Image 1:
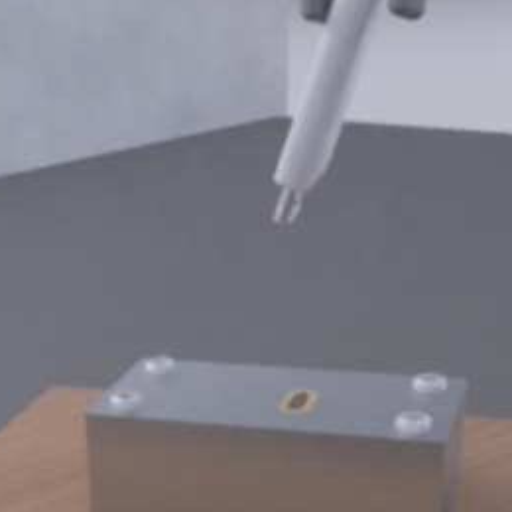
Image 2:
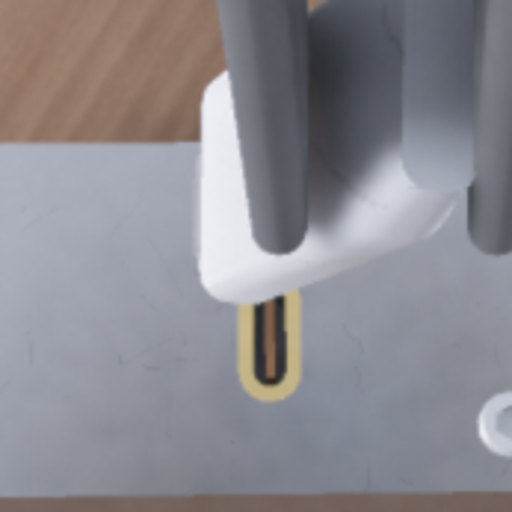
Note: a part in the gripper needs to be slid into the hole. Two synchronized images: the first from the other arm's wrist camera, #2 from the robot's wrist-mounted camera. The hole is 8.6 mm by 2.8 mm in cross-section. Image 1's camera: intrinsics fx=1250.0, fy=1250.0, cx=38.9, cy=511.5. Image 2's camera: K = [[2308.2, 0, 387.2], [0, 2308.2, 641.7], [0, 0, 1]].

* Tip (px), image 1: (286, 216)
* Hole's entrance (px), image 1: (298, 400)
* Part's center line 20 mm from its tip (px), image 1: (328, 95)
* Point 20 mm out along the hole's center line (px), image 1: (300, 284)
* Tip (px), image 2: (210, 207)
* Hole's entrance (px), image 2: (269, 336)
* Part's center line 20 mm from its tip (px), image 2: (300, 157)
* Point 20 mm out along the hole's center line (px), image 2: (260, 279)
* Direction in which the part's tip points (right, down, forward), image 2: [-0.35, -0.02, 0.94]
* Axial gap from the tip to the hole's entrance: 30 mm
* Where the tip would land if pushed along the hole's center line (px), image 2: (231, 304)
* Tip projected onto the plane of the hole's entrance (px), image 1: (284, 394)
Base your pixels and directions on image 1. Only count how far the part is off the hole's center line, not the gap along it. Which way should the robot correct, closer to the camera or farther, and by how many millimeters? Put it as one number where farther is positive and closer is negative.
-3 mm
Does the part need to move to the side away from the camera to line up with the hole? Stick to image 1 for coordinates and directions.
No
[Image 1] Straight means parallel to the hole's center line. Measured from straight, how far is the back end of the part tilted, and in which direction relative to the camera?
10°, toward the camera
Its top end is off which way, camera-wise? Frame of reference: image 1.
Toward the camera.
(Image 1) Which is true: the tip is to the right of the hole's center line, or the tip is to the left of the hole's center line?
Left
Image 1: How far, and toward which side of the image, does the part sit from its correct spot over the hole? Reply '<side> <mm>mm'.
left 2mm
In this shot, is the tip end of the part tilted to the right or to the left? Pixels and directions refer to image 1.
It's tilted to the left.
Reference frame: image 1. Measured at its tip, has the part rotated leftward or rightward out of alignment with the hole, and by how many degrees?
Leftward, 18°
